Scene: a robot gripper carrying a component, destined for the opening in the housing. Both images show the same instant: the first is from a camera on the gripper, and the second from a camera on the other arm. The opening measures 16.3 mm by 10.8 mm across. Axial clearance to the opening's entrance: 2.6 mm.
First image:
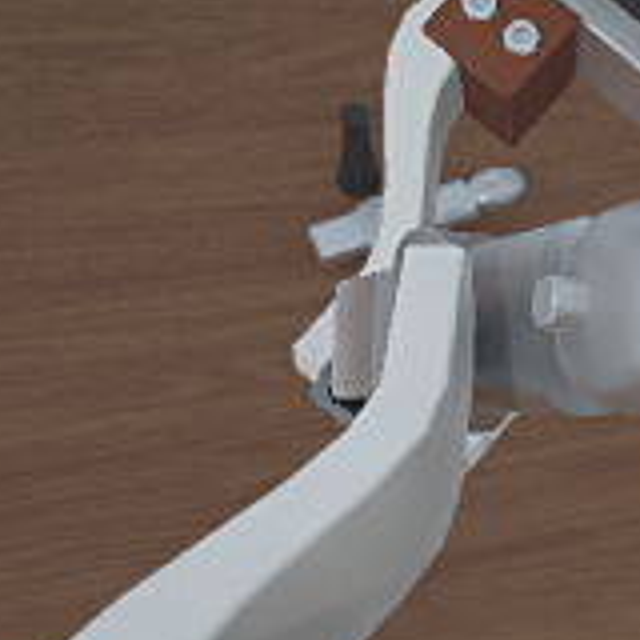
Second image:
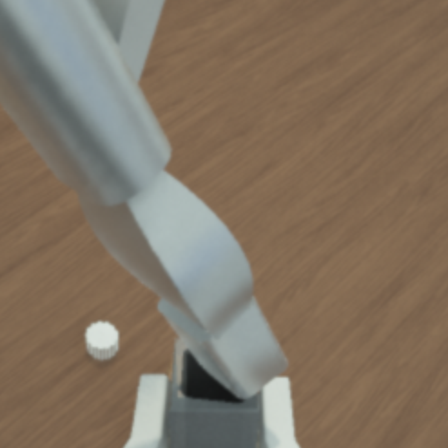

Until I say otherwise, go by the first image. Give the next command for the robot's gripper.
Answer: Swing the component's back end 28° left and 3° up in the image, pivoting on its tip. Roll it 37° clockwise, as seen from its back end. Shift the component 3.3 mm right and 4.0 mm down in the image. Then push it straight in.
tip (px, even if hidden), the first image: [369, 341]
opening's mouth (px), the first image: [396, 371]
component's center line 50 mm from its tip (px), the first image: [519, 324]
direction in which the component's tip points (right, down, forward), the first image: [-0.50, 0.02, 0.87]
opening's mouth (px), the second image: [214, 371]
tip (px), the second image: [242, 364]
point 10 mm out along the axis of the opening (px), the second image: [214, 326]
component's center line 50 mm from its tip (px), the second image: [82, 117]
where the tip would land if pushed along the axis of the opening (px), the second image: [241, 375]
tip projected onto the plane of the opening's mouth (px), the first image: [372, 342]
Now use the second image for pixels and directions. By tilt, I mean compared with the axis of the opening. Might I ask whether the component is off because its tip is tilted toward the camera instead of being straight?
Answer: No
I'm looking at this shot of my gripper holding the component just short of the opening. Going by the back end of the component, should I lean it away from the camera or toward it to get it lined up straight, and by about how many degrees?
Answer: Away from the camera, 17°
